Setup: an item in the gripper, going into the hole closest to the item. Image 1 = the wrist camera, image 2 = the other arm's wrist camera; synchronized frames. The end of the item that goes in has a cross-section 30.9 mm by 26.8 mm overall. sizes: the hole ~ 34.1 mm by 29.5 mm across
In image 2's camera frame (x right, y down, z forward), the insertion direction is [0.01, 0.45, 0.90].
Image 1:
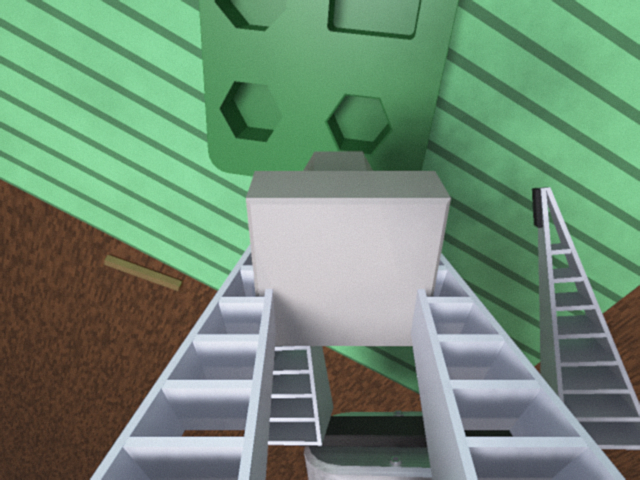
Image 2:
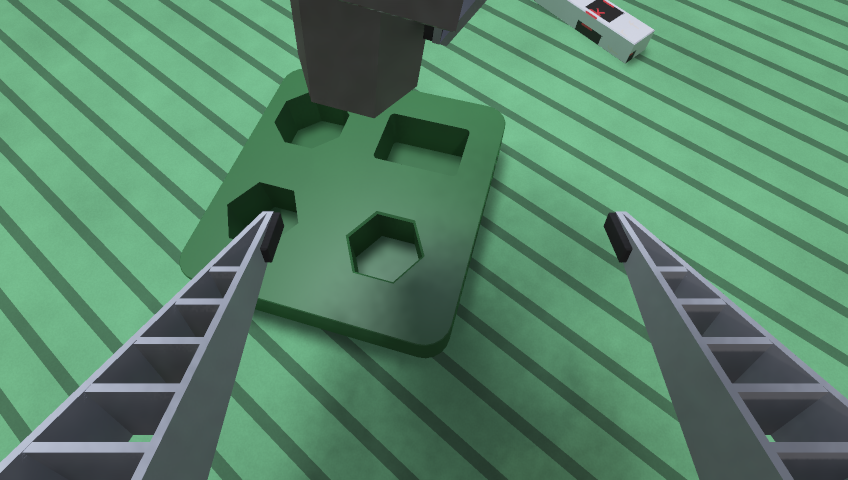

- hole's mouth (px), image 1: (358, 126)
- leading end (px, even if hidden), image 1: (337, 187)
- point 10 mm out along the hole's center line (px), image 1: (356, 131)
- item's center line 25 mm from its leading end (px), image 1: (340, 223)
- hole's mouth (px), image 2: (384, 245)
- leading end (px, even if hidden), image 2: (357, 73)
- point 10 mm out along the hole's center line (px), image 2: (382, 235)
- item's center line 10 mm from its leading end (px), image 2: (358, 41)
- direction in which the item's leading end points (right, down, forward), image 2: [-0.14, 0.40, 0.90]
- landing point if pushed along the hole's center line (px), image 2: (387, 235)
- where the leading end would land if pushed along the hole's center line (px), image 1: (359, 116)
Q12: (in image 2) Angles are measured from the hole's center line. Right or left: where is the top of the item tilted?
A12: right
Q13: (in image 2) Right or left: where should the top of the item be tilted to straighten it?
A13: left
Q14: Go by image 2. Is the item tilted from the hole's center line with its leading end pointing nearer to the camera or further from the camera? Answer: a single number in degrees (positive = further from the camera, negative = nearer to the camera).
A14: +4
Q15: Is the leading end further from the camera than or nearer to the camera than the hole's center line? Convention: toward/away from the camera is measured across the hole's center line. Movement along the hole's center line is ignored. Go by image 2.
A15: further
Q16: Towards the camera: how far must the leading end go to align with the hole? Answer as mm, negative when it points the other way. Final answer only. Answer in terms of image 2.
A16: +4.5
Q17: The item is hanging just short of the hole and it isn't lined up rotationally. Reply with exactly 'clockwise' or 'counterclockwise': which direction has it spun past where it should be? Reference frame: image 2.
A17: counterclockwise
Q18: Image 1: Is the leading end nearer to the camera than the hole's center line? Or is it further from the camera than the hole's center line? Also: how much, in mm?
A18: 4.9 mm nearer
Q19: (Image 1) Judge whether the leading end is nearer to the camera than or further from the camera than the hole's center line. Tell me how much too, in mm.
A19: 4.9 mm nearer
